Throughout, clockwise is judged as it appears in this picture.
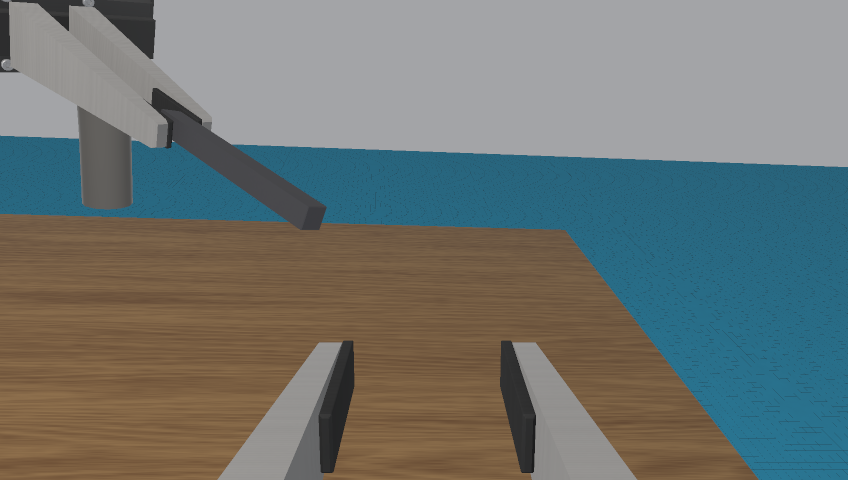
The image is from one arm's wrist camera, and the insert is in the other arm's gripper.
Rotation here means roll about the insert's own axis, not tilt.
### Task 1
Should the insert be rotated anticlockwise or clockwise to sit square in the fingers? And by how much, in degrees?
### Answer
10° anticlockwise
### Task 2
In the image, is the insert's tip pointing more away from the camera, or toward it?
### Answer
toward
